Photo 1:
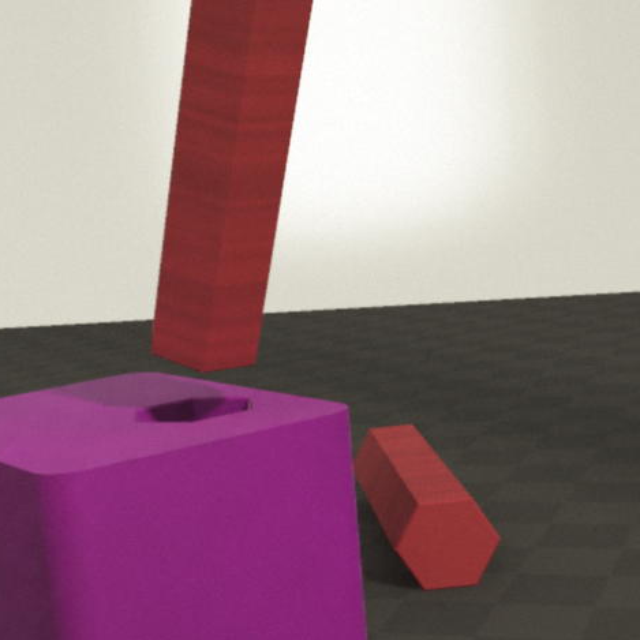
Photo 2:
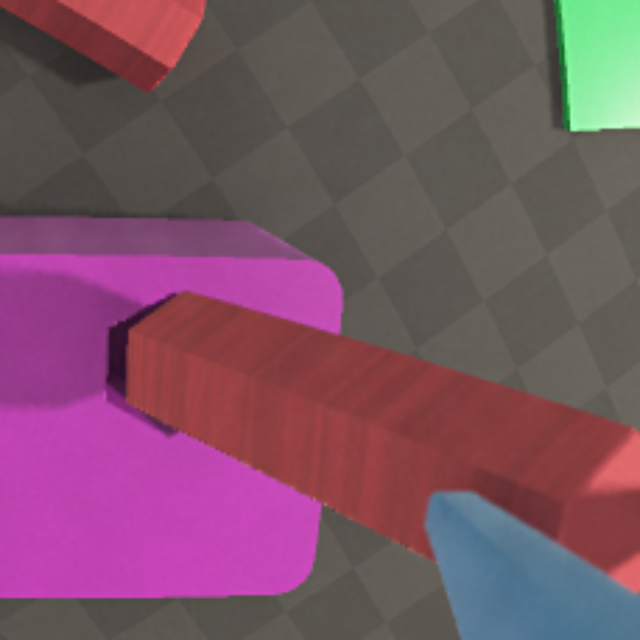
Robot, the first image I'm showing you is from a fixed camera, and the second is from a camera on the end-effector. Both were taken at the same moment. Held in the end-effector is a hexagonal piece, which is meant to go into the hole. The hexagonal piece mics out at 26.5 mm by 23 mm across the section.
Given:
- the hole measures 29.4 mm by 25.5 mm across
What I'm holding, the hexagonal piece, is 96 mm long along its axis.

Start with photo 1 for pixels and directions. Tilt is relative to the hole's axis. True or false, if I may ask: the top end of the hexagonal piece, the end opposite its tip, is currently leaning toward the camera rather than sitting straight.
True
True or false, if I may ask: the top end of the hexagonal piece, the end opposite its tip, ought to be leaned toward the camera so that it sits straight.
False
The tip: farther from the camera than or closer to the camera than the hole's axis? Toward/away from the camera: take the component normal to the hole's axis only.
Farther
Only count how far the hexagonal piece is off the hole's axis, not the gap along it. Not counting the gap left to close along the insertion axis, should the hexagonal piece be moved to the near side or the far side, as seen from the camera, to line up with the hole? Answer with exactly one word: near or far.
near
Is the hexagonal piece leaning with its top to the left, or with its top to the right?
Top to the right
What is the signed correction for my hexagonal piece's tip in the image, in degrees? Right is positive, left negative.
13°
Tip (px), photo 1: (202, 347)
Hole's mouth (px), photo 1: (192, 409)
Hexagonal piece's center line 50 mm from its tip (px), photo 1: (233, 126)
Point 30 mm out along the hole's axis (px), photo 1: (177, 274)
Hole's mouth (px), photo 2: (171, 366)
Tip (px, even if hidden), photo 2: (180, 360)
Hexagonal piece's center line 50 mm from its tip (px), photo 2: (360, 433)
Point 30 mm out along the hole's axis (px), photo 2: (200, 413)
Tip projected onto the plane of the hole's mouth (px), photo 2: (168, 343)
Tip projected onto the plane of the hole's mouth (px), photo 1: (208, 405)
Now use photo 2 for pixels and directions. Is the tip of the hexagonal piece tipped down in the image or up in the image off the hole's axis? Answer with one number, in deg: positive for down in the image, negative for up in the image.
2
